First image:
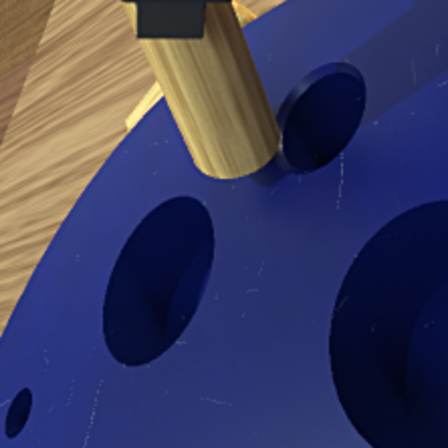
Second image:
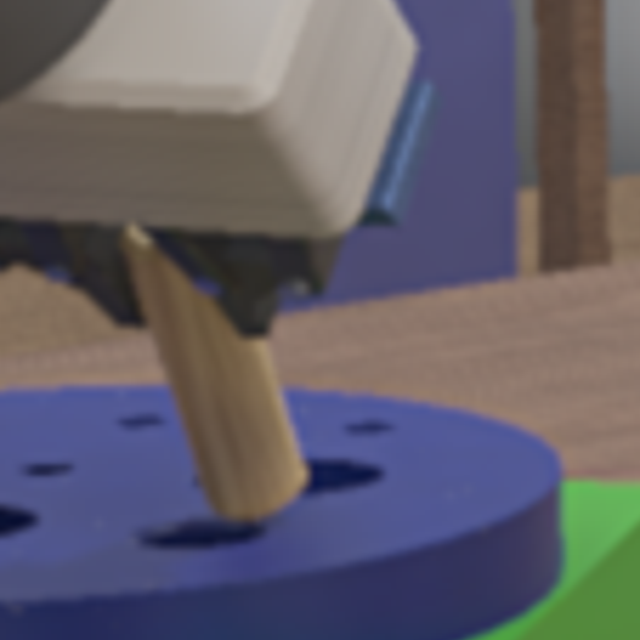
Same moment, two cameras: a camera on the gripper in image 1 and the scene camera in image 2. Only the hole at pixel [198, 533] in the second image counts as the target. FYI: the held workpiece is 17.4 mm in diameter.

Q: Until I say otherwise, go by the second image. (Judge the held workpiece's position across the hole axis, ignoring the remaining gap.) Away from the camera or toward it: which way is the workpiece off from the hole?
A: away
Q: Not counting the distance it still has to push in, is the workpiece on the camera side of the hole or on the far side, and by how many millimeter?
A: On the far side, 13.5 mm.
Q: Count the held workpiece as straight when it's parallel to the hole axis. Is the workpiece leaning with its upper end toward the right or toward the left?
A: Its upper end is leaning toward the left.
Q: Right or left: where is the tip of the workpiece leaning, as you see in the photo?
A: right
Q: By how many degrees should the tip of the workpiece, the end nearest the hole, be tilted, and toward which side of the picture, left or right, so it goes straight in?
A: 13.1° to the left
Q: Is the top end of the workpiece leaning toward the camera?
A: Yes
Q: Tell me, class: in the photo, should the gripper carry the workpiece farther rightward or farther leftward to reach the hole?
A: It should carry it farther leftward.
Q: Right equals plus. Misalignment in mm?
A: 10.1 mm
